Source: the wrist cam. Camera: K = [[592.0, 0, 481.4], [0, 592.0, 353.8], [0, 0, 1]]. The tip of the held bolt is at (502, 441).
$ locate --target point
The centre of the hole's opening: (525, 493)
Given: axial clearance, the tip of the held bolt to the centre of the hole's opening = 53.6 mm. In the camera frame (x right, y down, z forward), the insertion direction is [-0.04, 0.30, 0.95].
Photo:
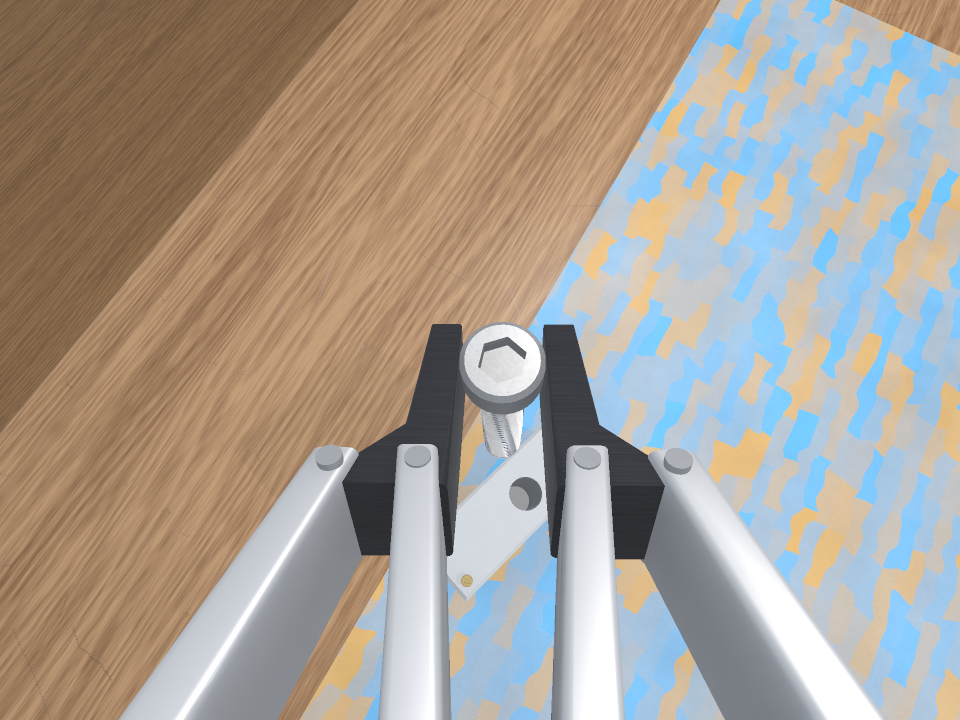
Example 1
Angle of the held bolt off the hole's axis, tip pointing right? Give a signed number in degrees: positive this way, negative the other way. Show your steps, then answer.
Tip at (502, 441)
50 mm back along its center line: (502, 394)
If it were straight, that would be at (517, 409)
The difference has a component of 14.5 px left
At about 4.01 px/mm, that's 14.5 / 4.01 = 3.6 mm
Its tail end leans asin(3.6 / 50) = 4° that way, so its tip points right
Final answer: +4
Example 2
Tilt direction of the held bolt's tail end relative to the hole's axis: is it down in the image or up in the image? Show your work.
Tip at (502, 441)
50 mm back along its center line: (502, 394)
If it were straight, that would be at (517, 409)
The difference has a component of 14.5 px up in the image
At about 3.93 px/mm, that's 14.5 / 3.93 = 3.7 mm
Its tail end leans asin(3.7 / 50) = 4° that way, so its tip points down in the image
Final answer: up
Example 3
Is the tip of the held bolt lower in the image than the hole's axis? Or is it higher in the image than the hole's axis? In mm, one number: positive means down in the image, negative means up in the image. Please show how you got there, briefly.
Tip at (502, 441), hole at (525, 493)
Gap along the axis ≈ 53.6 mm
Pushed straight in, it lands at (492, 461)
Its miss has a component of 32.1 px up in the image
Scale that way ≈ 2.47 px/mm
Offset = 32.1 / 2.47 = 13.0 mm
Final answer: -13.0
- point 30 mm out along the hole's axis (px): (534, 487)
